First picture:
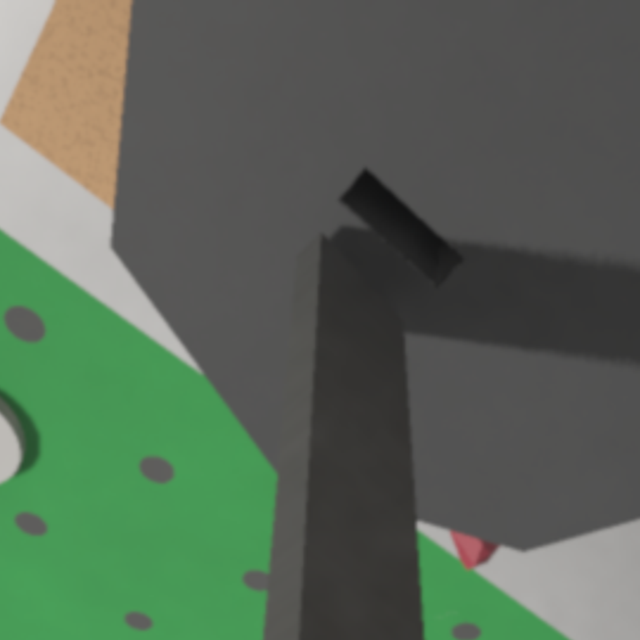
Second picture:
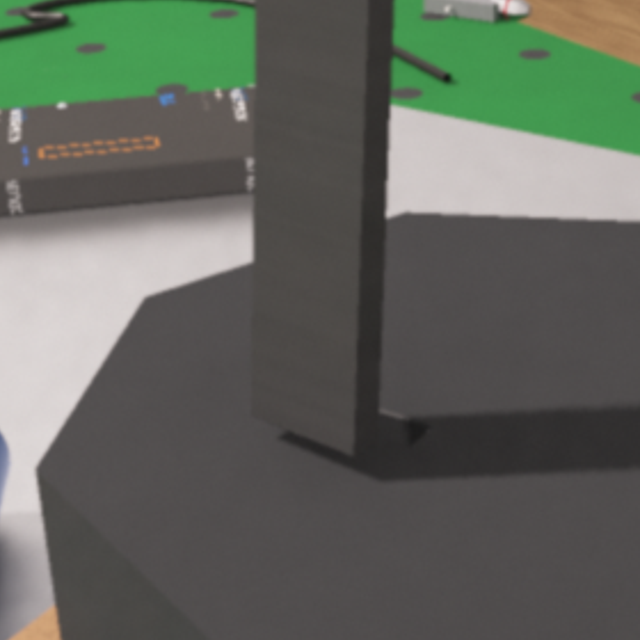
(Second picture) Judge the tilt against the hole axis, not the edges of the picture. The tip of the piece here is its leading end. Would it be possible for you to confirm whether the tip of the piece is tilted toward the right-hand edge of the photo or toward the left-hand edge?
It is tilted toward the left-hand edge.

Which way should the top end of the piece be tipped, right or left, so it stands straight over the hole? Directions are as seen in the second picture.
It should be tipped left.

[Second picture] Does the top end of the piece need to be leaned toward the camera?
Yes

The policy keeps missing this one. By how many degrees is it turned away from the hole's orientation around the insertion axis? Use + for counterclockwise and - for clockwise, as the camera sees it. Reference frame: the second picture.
-7.2°

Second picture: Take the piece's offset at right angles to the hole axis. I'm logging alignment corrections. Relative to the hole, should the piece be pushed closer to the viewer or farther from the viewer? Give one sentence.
It should be pushed farther from the viewer.

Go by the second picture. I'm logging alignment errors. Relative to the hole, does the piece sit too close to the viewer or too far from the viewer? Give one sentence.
It sits too close to the viewer.

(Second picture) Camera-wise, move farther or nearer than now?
Farther

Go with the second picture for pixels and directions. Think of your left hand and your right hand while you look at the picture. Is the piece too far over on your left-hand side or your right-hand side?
It's too far over on the left-hand side.

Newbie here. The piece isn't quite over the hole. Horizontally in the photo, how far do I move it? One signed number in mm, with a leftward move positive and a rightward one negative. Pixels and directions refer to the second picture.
-6 mm

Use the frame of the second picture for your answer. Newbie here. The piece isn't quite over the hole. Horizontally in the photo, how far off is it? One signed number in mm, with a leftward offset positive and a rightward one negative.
+6 mm
